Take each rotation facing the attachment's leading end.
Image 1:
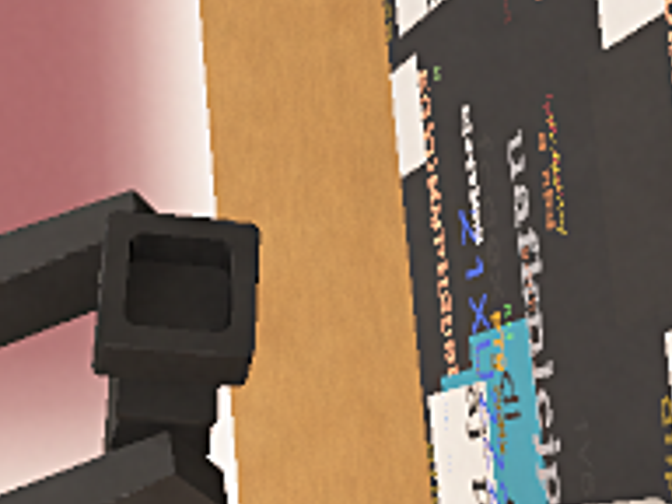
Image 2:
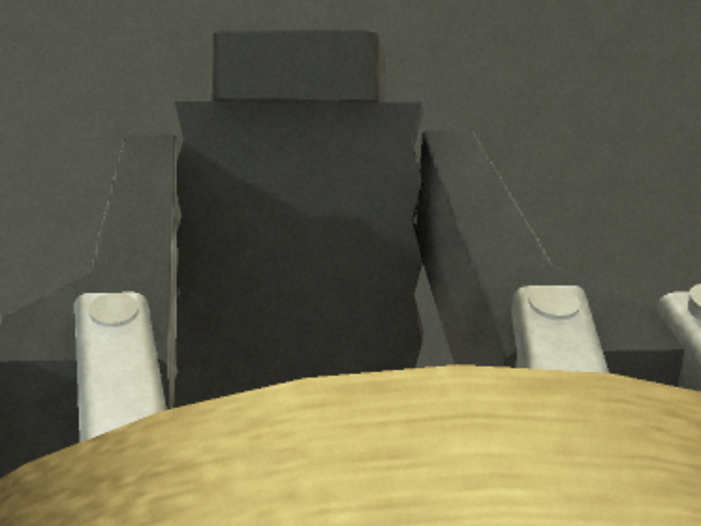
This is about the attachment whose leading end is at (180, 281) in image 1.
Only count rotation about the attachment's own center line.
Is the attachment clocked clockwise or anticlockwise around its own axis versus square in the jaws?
clockwise
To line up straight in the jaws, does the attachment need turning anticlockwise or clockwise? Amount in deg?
anticlockwise, 11°
